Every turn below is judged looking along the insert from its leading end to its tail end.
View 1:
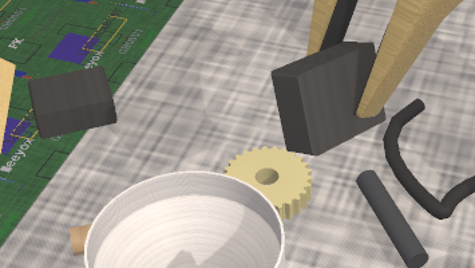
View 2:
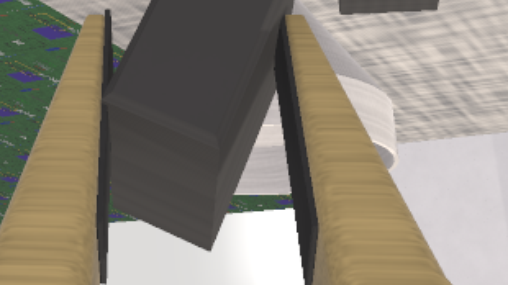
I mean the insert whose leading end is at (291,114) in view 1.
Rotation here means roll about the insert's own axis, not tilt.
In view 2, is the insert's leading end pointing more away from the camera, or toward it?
Away
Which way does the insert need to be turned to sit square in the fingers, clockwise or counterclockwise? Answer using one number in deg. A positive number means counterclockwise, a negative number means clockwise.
-24
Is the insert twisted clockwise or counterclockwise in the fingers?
Counterclockwise
